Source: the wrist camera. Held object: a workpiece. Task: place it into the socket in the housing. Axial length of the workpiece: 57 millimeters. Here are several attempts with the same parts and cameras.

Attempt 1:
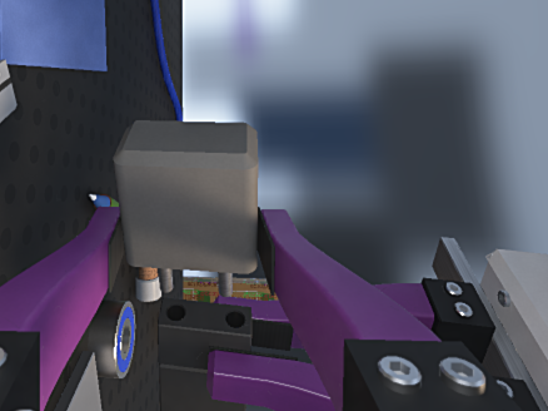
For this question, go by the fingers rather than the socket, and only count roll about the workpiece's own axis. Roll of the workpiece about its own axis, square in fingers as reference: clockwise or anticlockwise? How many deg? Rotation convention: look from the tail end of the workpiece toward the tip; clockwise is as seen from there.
6° clockwise
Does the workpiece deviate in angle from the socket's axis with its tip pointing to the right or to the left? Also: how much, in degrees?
3° right
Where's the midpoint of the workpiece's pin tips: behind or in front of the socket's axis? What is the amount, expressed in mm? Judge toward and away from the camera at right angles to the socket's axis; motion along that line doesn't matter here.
2.9 mm behind
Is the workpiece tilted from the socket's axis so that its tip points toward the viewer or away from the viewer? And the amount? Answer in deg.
0°
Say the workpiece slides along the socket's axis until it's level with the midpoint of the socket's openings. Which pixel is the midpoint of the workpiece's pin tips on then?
(195, 306)

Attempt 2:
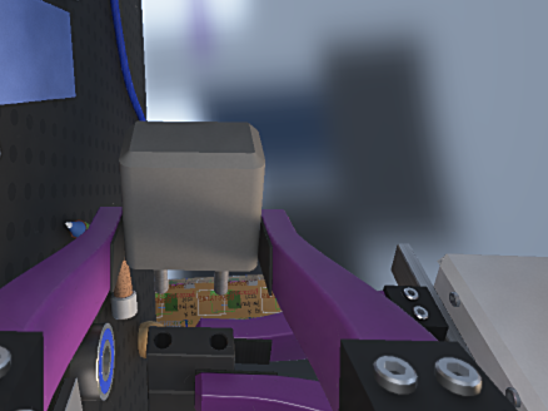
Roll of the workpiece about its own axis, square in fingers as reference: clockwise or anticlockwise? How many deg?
0°
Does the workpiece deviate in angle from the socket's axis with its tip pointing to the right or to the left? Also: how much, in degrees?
0°
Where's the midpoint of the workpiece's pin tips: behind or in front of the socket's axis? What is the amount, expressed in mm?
0.0 mm
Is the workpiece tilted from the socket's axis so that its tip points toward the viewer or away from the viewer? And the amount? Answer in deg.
0°
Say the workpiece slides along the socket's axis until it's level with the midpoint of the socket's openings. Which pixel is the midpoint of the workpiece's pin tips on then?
(190, 340)

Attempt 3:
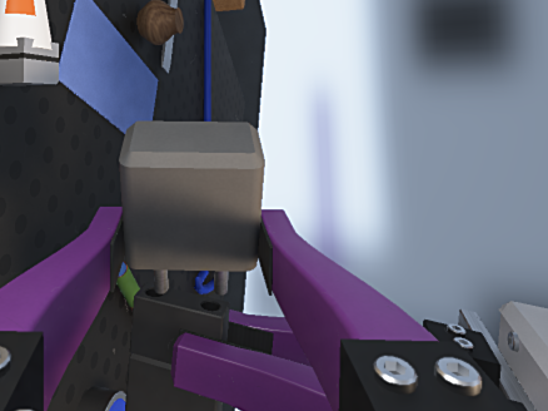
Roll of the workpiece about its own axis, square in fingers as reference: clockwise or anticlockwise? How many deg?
0°
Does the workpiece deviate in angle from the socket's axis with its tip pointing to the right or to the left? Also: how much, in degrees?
3° right
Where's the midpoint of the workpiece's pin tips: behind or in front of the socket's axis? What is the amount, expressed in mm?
0.5 mm in front
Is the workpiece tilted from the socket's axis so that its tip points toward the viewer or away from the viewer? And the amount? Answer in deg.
24° away
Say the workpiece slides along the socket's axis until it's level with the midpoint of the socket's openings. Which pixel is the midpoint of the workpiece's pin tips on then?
(190, 300)

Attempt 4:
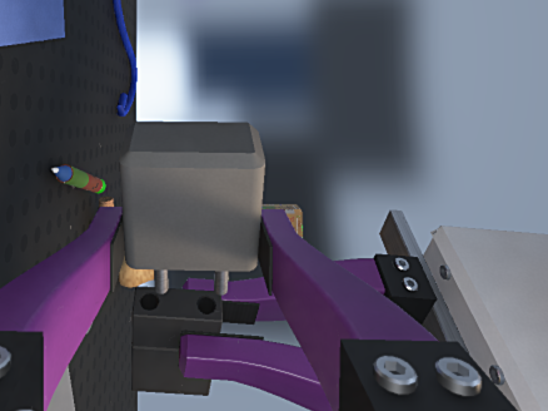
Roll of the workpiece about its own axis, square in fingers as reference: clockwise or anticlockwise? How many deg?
0°
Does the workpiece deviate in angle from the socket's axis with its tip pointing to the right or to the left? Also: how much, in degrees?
4° right
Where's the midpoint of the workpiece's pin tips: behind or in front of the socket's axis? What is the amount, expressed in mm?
1.0 mm in front
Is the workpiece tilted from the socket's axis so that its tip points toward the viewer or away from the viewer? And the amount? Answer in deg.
8° toward
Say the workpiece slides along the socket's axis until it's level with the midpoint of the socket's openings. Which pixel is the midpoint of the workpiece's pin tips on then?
(188, 307)

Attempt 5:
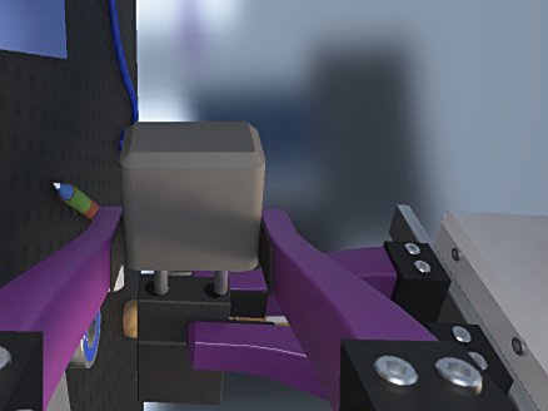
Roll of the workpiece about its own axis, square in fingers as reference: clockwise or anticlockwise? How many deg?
1° anticlockwise
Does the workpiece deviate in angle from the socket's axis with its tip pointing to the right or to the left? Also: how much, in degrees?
2° right
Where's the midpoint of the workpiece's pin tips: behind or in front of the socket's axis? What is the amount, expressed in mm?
1.0 mm in front
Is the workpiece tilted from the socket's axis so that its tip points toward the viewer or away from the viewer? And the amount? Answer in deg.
0°
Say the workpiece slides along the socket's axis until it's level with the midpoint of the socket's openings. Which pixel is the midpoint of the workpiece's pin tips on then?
(190, 291)

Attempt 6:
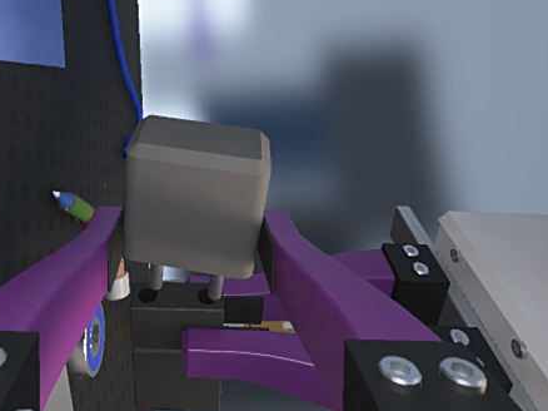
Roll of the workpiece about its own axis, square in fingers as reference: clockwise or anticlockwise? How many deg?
6° clockwise
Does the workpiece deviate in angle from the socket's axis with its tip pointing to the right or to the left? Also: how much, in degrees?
5° left
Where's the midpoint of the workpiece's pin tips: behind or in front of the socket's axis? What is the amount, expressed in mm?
0.2 mm behind
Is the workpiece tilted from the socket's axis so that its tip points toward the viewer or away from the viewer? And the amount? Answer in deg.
0°
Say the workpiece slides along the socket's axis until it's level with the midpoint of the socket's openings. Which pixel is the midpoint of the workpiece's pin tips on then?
(184, 294)

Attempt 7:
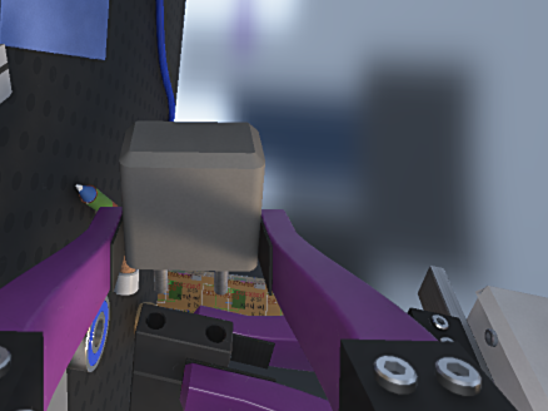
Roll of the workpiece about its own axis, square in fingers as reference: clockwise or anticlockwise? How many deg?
0°
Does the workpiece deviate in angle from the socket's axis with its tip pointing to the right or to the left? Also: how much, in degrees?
6° right
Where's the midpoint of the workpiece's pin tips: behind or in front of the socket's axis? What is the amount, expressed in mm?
8.0 mm behind
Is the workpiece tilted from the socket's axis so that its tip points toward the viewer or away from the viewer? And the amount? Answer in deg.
0°
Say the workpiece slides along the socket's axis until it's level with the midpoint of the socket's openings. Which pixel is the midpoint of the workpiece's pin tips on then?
(188, 303)

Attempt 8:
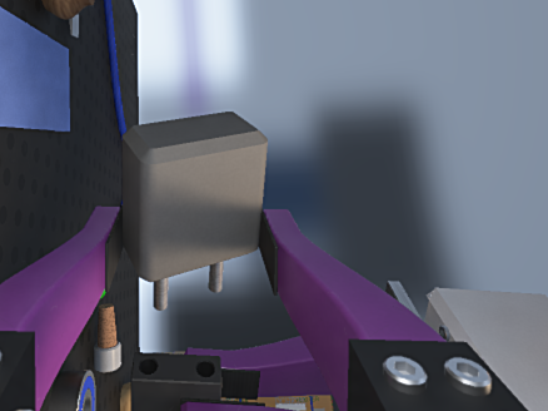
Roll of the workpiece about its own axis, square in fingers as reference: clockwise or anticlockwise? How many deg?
26° anticlockwise
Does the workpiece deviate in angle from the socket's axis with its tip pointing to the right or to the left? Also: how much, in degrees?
0°
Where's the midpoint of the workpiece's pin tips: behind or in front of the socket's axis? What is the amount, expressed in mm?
1.0 mm in front
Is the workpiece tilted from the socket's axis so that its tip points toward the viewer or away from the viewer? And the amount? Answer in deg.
0°
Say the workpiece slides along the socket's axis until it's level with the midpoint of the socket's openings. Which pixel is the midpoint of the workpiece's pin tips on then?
(185, 370)
